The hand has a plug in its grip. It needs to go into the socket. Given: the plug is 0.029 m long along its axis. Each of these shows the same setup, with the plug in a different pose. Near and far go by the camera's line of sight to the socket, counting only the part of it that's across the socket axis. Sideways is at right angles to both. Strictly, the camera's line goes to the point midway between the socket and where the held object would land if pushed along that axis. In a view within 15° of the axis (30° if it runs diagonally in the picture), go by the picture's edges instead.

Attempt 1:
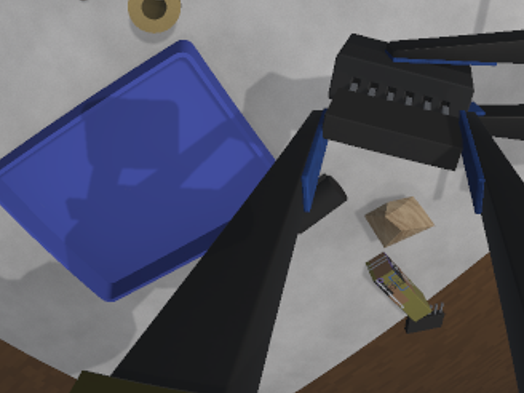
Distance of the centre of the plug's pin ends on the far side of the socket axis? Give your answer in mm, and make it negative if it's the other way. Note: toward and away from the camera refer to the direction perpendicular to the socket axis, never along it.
0.0

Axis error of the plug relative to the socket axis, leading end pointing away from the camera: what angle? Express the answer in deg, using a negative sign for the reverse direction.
0

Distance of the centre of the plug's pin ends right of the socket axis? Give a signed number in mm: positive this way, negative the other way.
+0.2

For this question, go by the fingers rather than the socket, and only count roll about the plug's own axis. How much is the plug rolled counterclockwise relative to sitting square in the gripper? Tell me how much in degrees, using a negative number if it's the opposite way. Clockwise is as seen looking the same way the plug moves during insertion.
-13

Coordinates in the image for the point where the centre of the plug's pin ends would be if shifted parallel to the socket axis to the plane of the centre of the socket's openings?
(400, 94)

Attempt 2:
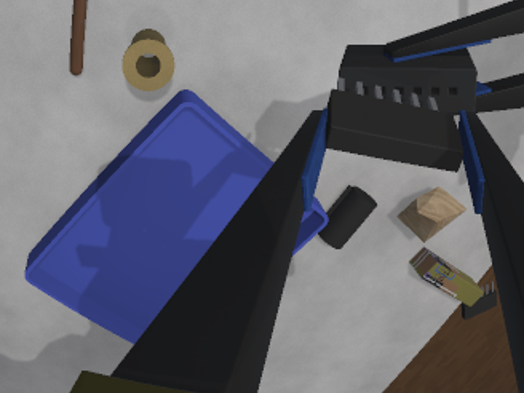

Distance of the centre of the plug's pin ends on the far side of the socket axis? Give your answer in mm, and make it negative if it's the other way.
-3.1

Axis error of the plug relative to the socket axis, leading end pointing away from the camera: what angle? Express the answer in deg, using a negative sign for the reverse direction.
-7

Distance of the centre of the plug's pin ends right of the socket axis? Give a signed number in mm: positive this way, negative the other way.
-6.0

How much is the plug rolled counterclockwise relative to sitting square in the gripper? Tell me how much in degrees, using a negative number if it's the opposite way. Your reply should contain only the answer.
-16

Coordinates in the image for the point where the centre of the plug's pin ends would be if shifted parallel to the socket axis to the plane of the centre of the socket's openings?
(386, 81)

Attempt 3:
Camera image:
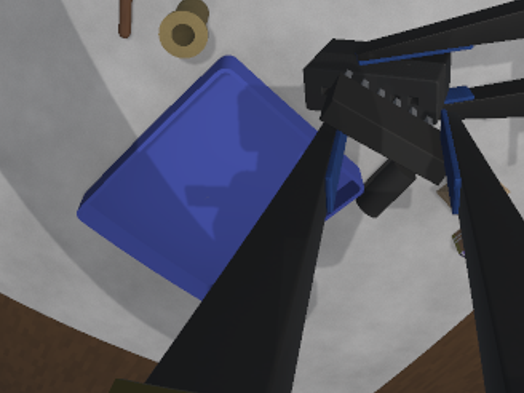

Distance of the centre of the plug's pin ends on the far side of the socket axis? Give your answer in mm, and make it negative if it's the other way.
-4.7

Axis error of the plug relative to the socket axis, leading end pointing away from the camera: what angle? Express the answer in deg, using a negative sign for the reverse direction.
+11

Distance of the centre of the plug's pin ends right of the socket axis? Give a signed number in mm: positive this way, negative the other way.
+4.8

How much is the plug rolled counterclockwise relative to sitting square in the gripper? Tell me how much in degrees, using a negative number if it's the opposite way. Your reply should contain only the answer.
-31

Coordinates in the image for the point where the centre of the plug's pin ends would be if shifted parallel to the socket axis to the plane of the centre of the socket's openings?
(391, 92)

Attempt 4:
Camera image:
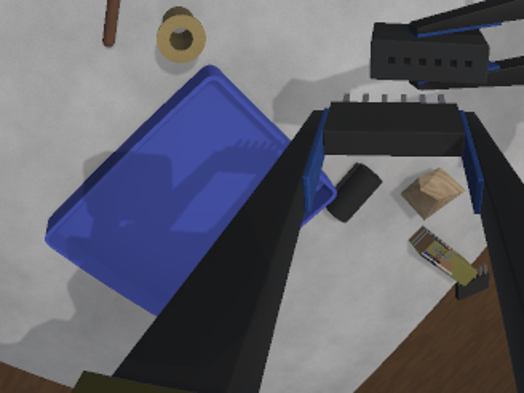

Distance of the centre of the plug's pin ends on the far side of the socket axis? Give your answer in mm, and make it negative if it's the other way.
-1.8

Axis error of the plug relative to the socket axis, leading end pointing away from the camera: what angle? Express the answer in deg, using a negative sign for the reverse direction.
0

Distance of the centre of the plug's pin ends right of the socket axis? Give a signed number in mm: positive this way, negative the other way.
-11.4

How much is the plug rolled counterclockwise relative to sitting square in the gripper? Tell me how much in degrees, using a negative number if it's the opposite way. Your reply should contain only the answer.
0

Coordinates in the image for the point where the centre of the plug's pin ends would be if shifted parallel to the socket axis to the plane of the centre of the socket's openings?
(394, 60)
